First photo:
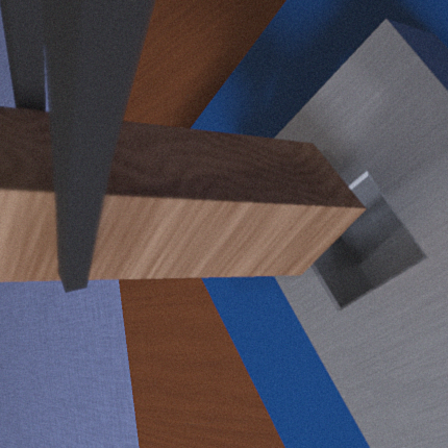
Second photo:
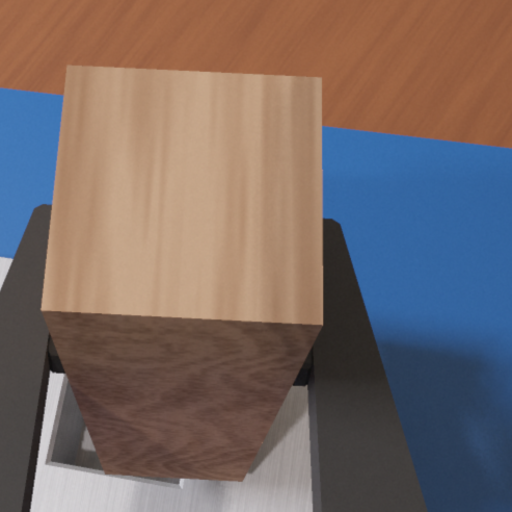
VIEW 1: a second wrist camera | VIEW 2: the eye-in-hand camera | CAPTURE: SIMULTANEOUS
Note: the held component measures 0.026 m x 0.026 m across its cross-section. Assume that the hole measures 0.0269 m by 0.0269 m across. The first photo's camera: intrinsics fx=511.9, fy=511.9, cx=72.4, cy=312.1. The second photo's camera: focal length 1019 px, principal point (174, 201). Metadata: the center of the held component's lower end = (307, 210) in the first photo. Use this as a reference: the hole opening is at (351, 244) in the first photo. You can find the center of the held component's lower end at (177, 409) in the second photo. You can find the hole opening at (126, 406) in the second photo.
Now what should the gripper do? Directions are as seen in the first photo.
Tilt the held component's tail end 2.7° down in the image and 7.0° toward the camera, pivoting on its tip. Turn it 7.5° clockwise, as seen from its tail end. Shift the held component 10.0 mm down in the image and 6.7 mm toward the camera. Then guide it straight in.
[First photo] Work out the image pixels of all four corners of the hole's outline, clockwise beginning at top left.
(294, 234), (366, 175), (422, 256), (338, 308)
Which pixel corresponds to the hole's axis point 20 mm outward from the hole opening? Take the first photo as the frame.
(307, 247)
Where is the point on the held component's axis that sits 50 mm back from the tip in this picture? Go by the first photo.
(156, 203)
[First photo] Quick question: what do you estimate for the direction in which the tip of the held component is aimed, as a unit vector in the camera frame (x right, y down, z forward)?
[0.92, -0.05, 0.40]
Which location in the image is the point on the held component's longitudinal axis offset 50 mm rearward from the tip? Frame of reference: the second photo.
(180, 341)
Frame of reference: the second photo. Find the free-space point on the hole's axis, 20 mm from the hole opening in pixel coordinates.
(109, 389)
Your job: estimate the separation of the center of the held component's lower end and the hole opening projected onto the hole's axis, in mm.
11.3 mm
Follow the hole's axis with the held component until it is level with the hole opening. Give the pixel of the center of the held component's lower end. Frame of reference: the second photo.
(183, 417)
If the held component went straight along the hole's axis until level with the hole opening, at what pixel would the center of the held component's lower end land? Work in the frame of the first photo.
(331, 210)
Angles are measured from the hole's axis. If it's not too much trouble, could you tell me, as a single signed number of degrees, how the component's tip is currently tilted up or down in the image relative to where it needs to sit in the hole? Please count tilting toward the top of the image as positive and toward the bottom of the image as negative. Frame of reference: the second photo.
-2.9°
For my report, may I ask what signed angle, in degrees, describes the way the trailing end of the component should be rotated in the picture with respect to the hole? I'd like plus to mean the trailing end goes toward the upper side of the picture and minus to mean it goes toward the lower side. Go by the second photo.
-2.9°
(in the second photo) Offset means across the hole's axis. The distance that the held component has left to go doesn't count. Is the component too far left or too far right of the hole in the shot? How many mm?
Right, 11.8 mm
